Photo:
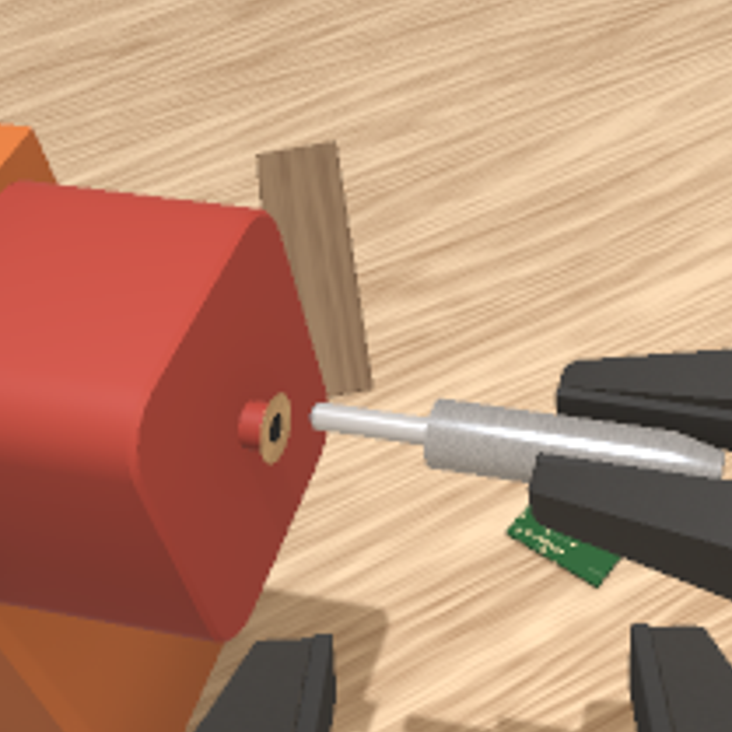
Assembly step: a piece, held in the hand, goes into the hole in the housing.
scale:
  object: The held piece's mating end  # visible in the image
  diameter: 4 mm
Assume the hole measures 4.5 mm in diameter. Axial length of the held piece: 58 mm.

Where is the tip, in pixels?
[314, 415]
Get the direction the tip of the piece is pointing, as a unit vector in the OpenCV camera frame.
[-0.98, -0.13, 0.16]
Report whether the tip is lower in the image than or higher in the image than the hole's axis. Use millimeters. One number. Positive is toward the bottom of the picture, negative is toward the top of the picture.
-3
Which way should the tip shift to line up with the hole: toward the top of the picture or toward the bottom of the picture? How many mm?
3 mm down
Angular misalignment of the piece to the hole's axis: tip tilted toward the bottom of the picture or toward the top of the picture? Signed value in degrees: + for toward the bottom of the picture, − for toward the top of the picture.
0
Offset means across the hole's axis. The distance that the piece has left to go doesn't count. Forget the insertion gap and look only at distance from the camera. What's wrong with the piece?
Too close to the camera.
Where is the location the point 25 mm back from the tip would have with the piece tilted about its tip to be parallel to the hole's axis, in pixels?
[483, 440]
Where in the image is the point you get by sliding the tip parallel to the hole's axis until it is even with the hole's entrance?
[269, 408]
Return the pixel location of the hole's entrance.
[275, 428]
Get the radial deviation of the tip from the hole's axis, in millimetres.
4
